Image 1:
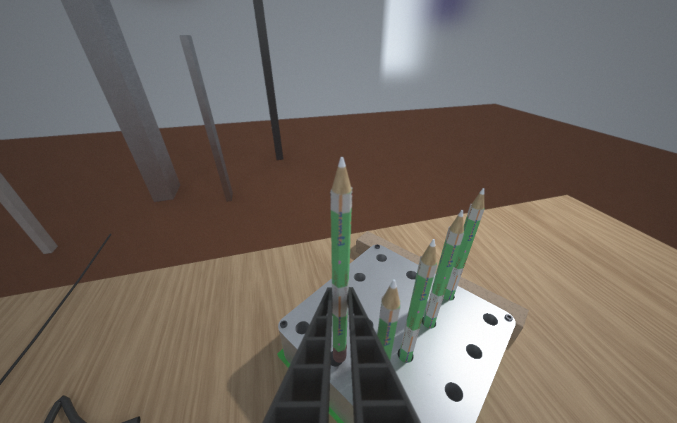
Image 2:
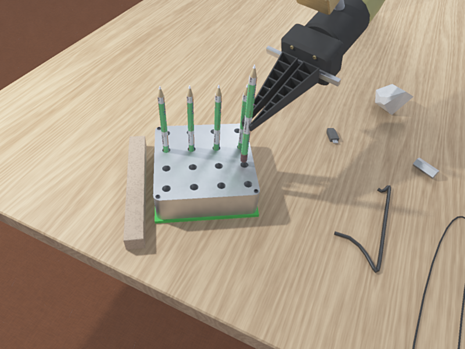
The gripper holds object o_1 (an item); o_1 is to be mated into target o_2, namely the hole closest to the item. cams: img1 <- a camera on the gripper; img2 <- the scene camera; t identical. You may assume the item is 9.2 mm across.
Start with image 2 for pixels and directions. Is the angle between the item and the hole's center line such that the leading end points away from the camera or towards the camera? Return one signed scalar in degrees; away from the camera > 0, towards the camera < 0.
-1
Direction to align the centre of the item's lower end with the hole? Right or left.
Right
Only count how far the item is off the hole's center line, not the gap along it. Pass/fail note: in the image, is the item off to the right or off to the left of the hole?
Off to the left
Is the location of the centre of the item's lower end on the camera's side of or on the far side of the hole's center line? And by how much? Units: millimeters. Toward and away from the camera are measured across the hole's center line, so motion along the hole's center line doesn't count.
Far side, 3 mm
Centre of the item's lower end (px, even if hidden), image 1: (339, 356)
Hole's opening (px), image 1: (335, 358)
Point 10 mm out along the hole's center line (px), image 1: (335, 350)
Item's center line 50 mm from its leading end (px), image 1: (340, 311)
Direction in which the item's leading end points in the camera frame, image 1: [-0.01, 0.82, 0.57]
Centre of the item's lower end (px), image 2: (243, 160)
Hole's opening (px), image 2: (244, 164)
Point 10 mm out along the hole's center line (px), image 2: (244, 159)
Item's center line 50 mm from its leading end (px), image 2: (246, 132)
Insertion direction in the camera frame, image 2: [-0.06, 0.67, 0.74]
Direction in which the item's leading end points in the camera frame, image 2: [-0.06, 0.68, 0.73]
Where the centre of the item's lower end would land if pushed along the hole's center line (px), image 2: (243, 163)
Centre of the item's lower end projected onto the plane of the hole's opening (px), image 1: (339, 360)
